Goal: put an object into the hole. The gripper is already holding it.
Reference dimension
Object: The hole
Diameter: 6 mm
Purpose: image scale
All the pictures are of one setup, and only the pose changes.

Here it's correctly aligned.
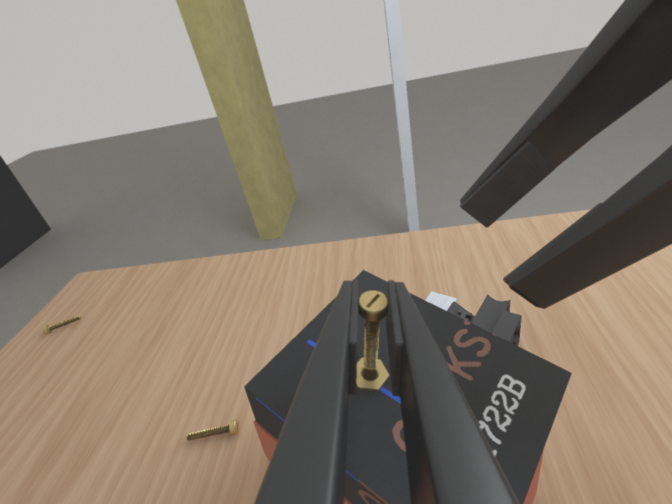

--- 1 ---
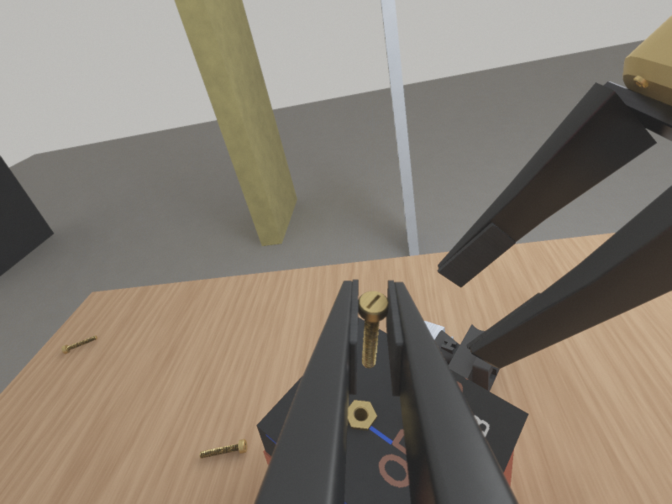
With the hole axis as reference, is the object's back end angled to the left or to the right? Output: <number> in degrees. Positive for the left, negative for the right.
-1

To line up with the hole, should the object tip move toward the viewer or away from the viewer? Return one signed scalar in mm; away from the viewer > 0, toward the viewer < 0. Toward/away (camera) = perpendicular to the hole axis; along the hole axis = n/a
+3.4
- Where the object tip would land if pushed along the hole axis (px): [366, 421]
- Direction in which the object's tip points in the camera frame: [0.01, 0.73, 0.68]

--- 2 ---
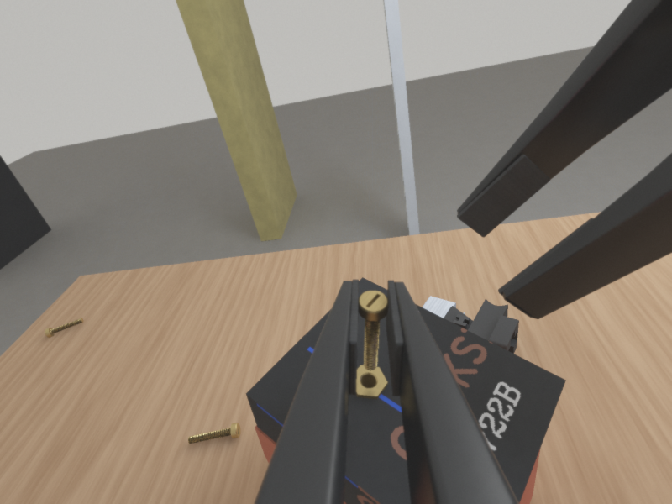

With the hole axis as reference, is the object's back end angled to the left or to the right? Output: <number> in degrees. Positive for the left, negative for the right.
0

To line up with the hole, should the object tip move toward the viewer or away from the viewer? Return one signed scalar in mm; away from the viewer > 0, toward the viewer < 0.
+0.4
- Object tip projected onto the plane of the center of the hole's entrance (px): [369, 381]
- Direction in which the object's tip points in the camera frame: [0.03, 0.76, 0.65]

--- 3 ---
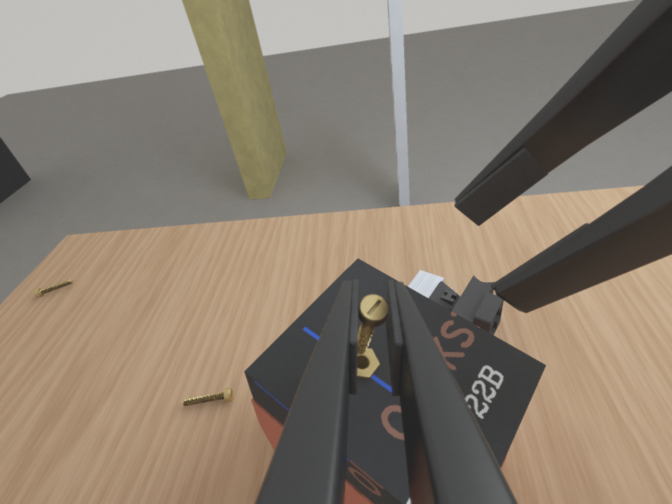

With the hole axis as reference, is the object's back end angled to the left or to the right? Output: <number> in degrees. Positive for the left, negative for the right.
-5

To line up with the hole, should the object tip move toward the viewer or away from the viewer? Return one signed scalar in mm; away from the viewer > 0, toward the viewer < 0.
+1.0
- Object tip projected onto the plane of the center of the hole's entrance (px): [358, 363]
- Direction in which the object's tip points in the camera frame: [-0.08, 0.56, 0.82]
